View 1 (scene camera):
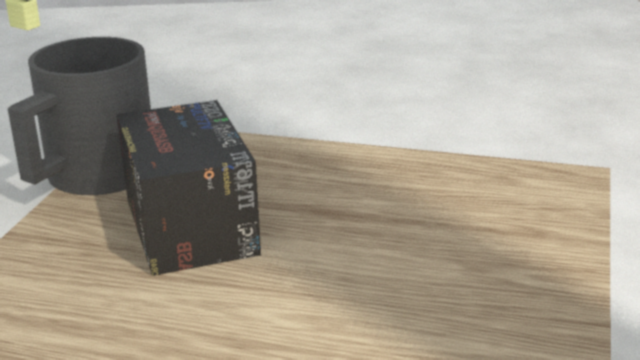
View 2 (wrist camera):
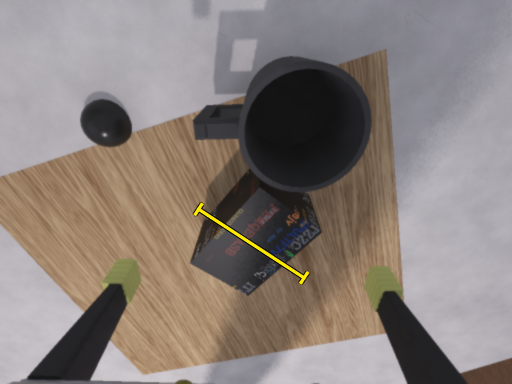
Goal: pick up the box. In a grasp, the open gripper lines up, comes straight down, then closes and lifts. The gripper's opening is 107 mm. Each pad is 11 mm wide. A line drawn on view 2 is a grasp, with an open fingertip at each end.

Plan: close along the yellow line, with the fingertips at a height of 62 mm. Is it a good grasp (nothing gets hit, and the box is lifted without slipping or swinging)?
No.
